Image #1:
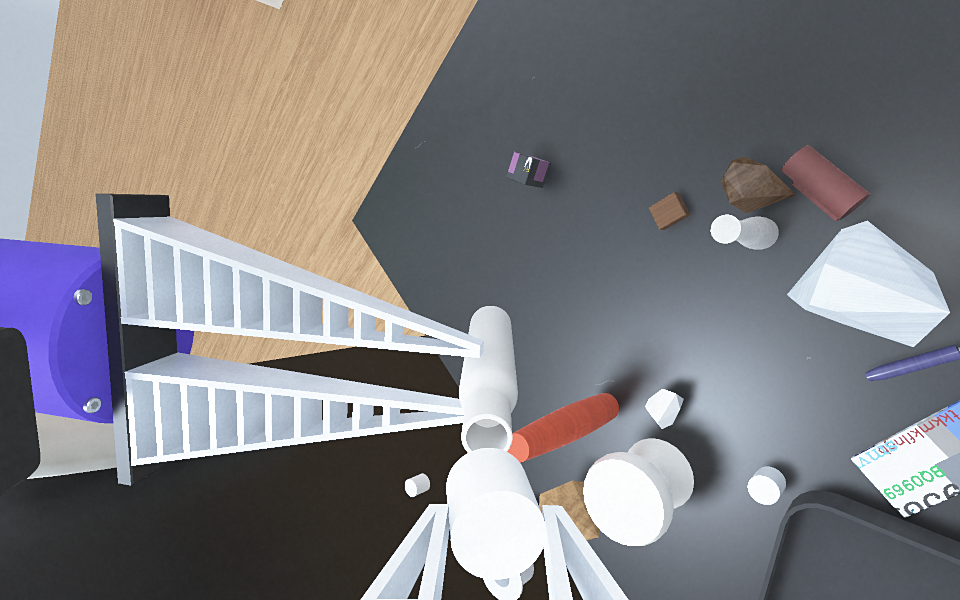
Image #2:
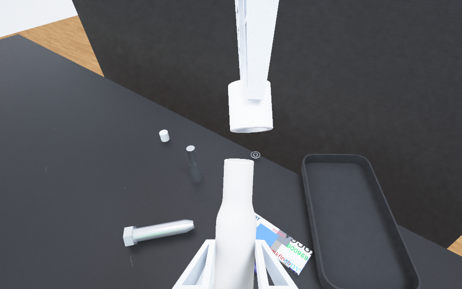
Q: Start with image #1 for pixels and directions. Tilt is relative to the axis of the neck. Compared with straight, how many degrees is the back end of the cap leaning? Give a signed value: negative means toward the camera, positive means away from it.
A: -5°

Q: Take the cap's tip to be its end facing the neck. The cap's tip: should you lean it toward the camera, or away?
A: toward

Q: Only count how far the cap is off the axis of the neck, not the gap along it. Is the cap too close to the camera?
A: No.

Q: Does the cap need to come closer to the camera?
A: Yes.

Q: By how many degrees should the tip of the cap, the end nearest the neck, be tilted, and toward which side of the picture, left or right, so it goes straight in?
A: 8° to the right

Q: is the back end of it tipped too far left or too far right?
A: right

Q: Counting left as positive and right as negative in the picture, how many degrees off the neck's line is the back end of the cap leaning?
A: -8°
